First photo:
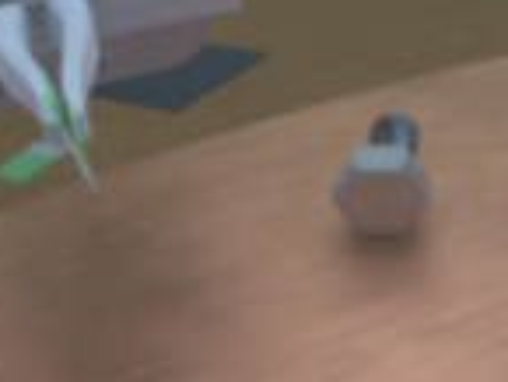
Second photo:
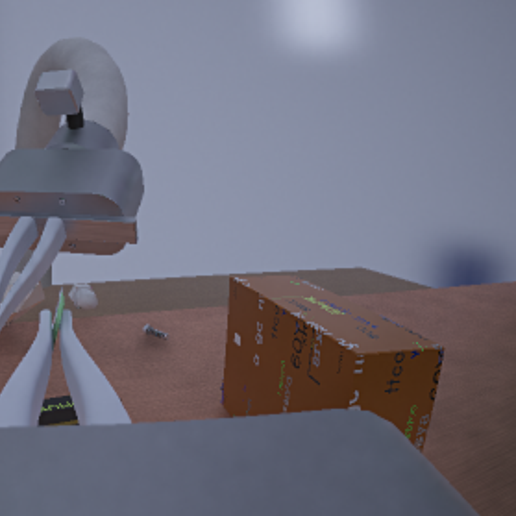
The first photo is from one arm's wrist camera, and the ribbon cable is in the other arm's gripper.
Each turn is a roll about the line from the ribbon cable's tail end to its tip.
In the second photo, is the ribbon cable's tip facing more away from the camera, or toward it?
Away
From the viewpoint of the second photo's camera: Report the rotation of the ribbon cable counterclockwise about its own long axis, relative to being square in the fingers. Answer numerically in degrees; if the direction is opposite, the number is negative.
-15
